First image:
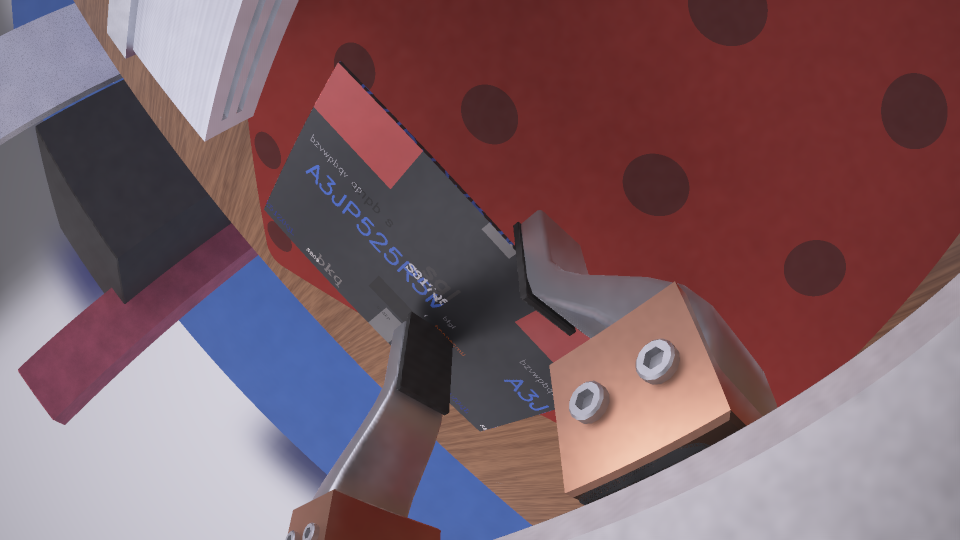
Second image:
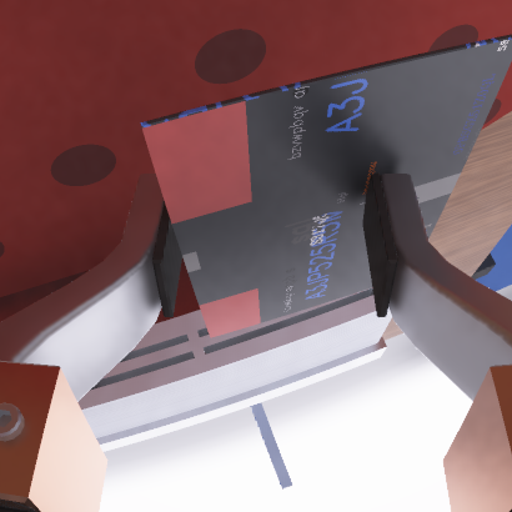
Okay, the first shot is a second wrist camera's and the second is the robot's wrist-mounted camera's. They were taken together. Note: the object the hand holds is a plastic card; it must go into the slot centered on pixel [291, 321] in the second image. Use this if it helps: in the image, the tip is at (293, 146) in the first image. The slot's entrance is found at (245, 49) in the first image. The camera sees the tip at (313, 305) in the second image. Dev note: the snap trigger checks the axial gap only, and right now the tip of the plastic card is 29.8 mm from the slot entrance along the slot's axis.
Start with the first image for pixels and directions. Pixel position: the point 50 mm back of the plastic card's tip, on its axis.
(442, 306)
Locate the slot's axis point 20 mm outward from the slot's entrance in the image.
(292, 100)
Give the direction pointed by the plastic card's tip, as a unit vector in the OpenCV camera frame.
[-0.68, -0.72, -0.14]
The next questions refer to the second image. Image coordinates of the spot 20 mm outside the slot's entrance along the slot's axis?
(293, 298)
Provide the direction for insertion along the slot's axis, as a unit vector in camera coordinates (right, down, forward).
[0.00, 0.53, 0.85]
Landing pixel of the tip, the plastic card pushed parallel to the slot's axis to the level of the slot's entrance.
(307, 338)
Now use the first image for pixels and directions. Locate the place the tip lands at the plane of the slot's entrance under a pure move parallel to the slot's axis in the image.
(221, 64)
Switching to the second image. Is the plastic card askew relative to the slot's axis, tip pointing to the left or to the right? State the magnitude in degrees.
0 deg
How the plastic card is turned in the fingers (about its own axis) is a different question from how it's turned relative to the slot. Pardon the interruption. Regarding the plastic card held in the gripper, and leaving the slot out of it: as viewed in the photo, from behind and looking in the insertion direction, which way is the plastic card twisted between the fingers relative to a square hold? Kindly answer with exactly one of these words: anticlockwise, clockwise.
anticlockwise
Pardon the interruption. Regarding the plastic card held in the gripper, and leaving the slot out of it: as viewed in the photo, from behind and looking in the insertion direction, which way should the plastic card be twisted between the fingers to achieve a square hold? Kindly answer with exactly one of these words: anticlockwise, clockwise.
clockwise
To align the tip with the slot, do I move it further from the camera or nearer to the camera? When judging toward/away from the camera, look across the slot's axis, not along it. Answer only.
further
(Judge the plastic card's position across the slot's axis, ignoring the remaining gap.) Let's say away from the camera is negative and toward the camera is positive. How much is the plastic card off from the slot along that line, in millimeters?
+4.9 mm
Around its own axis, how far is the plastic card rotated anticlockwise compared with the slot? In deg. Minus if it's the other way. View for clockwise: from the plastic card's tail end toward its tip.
-2
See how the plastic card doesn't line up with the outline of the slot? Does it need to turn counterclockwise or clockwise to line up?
counterclockwise
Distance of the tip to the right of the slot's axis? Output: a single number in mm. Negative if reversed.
5.3
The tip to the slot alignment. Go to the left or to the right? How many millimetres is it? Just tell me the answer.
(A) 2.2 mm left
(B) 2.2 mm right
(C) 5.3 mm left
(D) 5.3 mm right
C
